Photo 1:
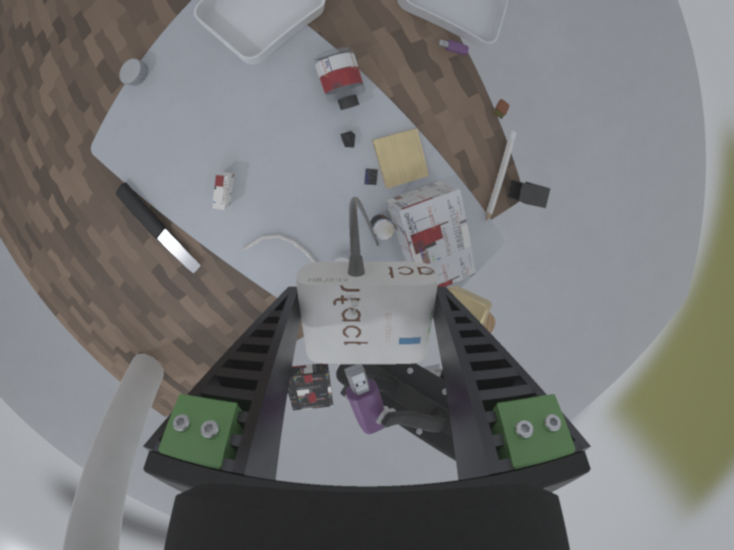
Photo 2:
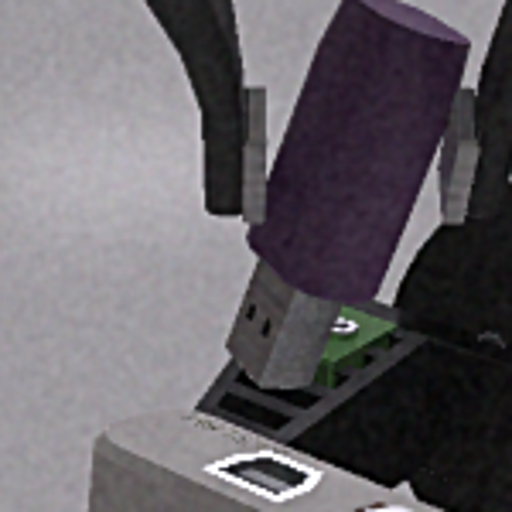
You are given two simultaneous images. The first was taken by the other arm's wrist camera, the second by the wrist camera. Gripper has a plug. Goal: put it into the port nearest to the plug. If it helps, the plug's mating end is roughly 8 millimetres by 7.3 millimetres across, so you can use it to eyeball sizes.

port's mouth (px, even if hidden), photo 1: [358, 351]
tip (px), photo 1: [354, 370]
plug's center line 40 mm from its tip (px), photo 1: [373, 424]
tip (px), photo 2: [269, 370]
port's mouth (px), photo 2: [268, 474]
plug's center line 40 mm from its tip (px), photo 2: [408, 18]
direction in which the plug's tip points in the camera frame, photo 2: [-0.33, 0.87, 0.36]
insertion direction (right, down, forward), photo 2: [-0.11, 0.95, 0.30]
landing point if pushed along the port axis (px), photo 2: [256, 468]
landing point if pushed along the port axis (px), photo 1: [354, 351]

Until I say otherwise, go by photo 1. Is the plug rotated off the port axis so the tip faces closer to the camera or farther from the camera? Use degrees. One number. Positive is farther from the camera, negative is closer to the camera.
5.5

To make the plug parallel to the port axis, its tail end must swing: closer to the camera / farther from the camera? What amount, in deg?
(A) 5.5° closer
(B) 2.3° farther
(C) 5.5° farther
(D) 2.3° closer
C

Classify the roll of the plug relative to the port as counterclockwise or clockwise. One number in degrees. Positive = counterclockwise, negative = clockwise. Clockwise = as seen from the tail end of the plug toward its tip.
-21.6

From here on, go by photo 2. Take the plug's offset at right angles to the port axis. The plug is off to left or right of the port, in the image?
Left

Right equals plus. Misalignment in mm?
-1.3 mm
